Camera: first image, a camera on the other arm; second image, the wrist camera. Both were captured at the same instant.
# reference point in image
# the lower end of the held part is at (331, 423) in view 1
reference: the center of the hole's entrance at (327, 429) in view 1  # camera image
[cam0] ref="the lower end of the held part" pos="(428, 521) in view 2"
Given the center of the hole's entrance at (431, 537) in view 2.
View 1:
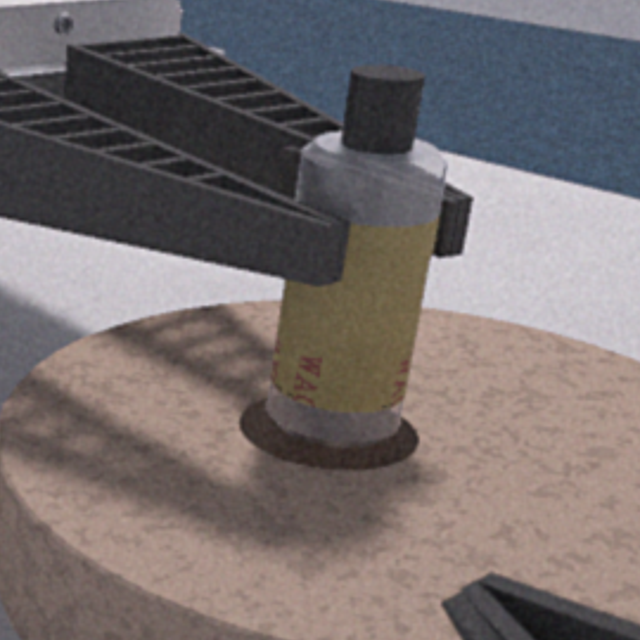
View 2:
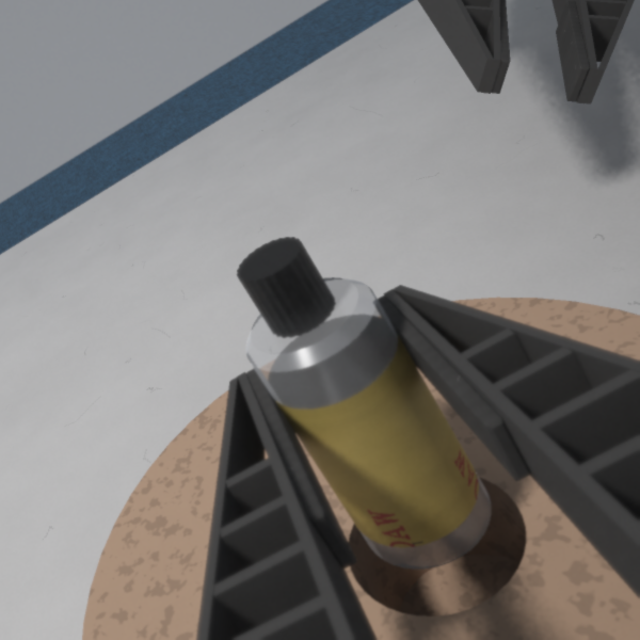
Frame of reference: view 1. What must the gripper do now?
It's lined up and straight, so push it straight in.
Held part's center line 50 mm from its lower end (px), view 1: (375, 151)
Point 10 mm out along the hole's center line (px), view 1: (334, 379)
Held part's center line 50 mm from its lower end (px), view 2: (304, 318)
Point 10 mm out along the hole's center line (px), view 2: (410, 499)
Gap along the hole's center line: 2.1 mm
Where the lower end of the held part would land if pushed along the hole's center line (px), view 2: (433, 529)
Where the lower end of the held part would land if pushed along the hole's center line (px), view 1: (329, 434)
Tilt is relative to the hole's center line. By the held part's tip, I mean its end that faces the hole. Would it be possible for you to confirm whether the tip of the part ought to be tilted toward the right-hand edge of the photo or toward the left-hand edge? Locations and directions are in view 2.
It ought to be tilted toward the left-hand edge.
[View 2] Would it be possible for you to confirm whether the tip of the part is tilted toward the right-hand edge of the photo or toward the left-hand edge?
It is tilted toward the right-hand edge.
